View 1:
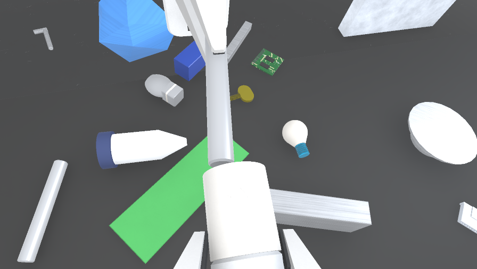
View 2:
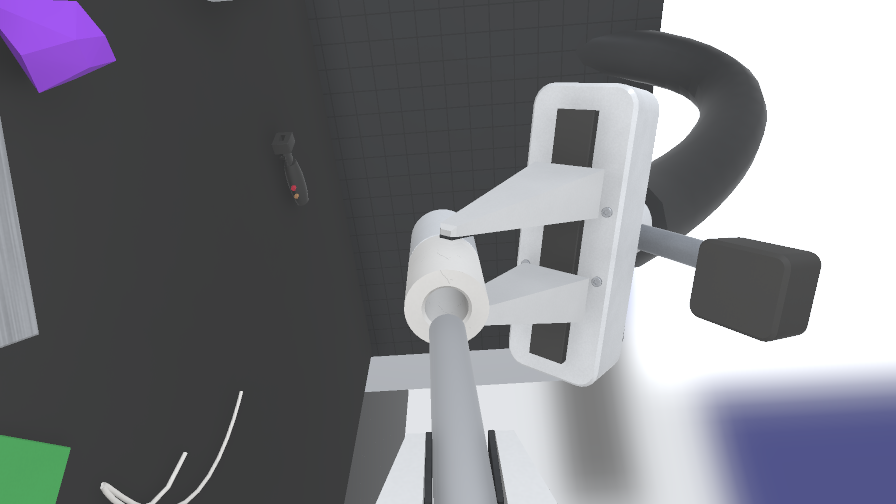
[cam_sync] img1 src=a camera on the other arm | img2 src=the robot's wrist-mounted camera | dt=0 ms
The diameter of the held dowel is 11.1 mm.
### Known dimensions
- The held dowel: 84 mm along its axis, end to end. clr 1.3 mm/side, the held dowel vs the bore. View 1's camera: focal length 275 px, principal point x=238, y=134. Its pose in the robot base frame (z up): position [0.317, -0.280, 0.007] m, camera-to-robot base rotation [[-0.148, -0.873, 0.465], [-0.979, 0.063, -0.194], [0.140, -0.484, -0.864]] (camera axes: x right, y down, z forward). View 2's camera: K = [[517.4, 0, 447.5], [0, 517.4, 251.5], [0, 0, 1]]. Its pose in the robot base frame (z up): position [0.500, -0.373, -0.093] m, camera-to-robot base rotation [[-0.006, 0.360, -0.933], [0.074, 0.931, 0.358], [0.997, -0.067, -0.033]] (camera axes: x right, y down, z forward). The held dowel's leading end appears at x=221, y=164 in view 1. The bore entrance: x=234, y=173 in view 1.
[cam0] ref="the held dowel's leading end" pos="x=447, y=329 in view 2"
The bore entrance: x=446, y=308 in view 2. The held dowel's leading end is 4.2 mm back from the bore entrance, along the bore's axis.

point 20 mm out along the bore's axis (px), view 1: x=228, y=130
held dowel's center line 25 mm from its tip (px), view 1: x=218, y=113
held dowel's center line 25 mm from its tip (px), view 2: x=451, y=371
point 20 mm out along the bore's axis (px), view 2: x=449, y=342
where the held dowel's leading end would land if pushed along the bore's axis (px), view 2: x=446, y=323
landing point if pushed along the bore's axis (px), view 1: x=222, y=174

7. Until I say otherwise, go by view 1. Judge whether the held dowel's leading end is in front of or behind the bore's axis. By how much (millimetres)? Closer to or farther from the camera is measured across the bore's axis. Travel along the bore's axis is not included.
0 mm

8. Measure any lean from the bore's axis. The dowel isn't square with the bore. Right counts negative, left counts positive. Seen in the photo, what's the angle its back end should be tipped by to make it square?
4°

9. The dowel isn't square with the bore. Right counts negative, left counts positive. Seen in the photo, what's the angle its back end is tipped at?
-4°
